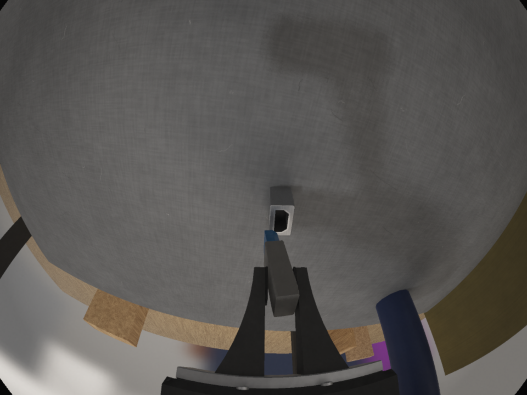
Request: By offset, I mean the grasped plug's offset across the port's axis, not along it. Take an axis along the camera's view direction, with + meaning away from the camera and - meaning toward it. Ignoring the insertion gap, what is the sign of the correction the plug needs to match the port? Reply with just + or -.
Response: -
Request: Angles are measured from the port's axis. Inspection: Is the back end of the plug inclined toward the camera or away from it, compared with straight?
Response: The back end is inclined 5° toward the camera.
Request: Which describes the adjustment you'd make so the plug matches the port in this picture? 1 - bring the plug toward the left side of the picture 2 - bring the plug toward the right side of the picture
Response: 2
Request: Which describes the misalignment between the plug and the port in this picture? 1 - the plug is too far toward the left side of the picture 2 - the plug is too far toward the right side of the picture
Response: 1
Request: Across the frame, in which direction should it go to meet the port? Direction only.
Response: right
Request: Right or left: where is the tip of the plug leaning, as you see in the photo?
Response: left
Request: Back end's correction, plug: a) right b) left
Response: b
